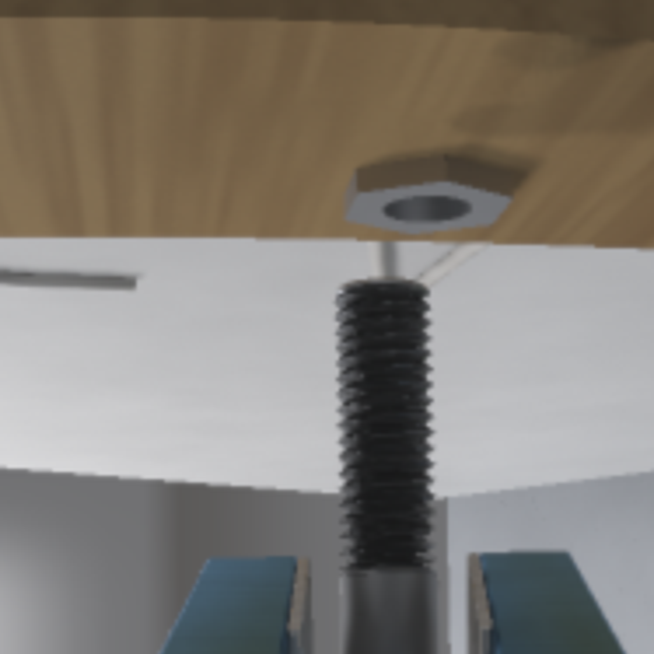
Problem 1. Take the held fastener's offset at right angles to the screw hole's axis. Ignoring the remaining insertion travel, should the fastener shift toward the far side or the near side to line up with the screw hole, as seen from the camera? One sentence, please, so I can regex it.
It should shift toward the far side.
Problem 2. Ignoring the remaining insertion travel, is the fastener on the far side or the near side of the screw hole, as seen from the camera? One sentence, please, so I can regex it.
It is on the near side.
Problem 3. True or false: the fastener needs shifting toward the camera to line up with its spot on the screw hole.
False
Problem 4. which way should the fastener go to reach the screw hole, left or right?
right
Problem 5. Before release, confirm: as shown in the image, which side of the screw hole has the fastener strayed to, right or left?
Left
